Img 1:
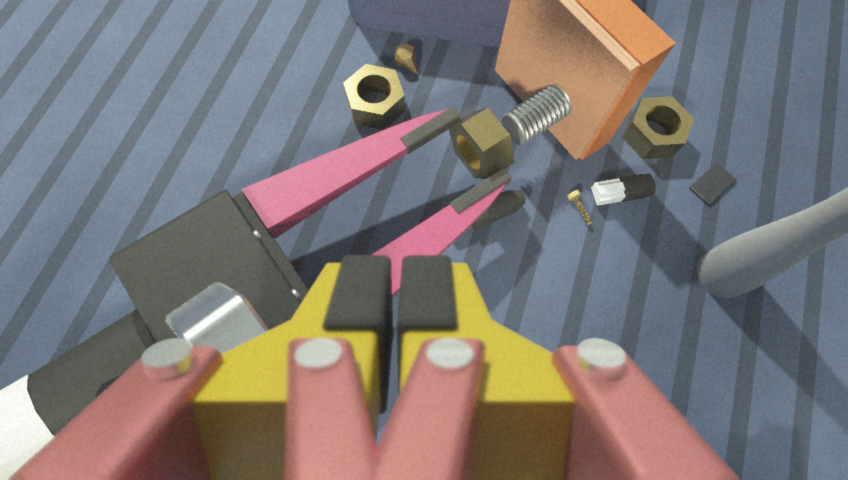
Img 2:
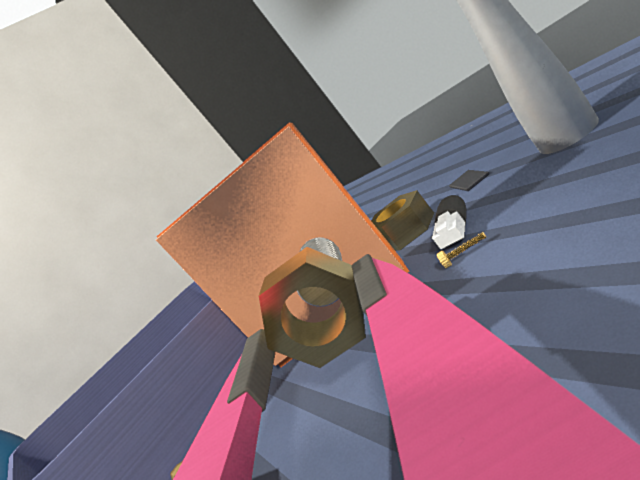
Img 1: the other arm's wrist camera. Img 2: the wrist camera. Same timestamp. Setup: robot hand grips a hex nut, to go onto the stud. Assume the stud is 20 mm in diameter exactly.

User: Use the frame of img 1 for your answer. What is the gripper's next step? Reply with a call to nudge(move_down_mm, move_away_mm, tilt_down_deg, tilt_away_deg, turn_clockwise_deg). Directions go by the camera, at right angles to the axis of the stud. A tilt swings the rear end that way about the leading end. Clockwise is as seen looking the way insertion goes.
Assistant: nudge(2.6, 0.4, 0, -1, 0)

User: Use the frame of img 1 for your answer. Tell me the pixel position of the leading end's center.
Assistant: (493, 136)

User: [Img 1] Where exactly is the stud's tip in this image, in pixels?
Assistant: (512, 130)

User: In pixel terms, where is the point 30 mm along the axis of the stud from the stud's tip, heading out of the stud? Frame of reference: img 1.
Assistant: (468, 158)

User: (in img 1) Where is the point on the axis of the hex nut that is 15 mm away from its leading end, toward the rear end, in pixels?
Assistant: (471, 150)

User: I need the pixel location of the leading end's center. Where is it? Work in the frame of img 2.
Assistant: (313, 296)

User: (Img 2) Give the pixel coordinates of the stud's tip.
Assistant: (320, 283)

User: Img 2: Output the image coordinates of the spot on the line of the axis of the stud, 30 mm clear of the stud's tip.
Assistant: (321, 317)

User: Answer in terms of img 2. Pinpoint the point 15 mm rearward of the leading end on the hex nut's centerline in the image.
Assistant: (313, 314)

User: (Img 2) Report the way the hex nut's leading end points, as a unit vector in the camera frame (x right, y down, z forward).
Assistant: [-0.02, -0.26, 0.96]

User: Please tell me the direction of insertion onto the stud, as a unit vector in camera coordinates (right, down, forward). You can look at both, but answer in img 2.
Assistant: [-0.02, -0.25, 0.97]

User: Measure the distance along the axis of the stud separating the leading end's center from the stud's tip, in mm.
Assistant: 11.3 mm

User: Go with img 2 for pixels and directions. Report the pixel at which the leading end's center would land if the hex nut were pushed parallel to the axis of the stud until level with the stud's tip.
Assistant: (313, 284)

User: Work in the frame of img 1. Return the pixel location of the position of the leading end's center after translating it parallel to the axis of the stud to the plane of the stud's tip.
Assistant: (510, 126)
